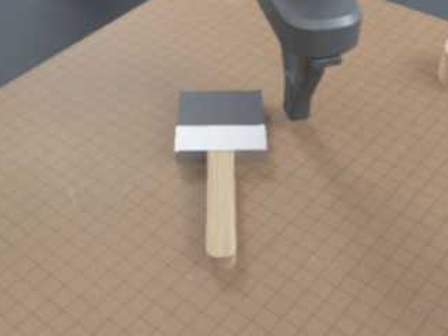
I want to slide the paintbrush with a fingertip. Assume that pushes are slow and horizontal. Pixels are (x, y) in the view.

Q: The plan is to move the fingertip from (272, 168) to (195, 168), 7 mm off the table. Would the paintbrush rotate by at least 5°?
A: Yes
